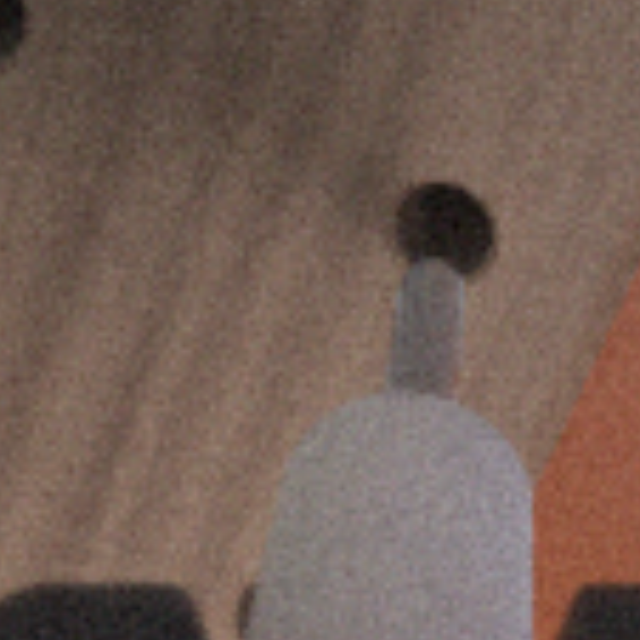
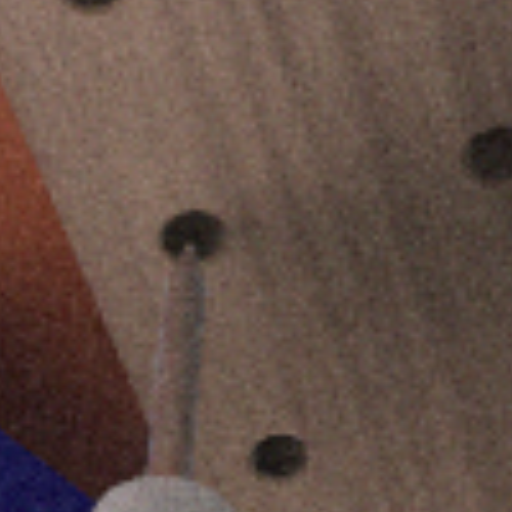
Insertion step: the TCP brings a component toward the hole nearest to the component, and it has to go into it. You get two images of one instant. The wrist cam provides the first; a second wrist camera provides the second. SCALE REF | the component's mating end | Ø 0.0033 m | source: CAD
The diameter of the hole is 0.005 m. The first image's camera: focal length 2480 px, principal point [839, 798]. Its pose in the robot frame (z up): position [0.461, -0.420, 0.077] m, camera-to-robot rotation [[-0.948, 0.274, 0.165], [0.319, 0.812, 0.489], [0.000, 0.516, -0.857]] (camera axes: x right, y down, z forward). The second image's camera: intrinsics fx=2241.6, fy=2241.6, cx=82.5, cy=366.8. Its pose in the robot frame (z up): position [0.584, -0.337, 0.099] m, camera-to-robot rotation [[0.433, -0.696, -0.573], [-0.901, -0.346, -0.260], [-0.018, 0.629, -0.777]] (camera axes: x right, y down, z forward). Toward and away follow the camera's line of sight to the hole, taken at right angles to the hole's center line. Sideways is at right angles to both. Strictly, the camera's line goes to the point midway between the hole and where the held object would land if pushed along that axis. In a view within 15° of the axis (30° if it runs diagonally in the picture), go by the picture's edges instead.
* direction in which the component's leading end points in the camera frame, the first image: [-0.10, -0.51, 0.85]
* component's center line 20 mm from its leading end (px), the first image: [418, 414]
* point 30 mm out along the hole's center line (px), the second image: [203, 495]
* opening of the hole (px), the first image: [441, 234]
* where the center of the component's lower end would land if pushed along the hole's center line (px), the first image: [440, 249]
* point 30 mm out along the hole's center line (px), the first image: [339, 476]
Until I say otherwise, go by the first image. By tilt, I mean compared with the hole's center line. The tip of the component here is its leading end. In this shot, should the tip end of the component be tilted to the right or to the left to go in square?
It should be tilted to the right.
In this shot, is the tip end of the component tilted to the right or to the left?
It's tilted to the left.
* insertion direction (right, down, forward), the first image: [0.00, -0.52, 0.86]
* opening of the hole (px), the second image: [194, 239]
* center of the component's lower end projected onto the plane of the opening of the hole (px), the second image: [188, 233]
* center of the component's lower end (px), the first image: [436, 260]
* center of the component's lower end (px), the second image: [188, 246]
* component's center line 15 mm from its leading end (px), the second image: [177, 377]
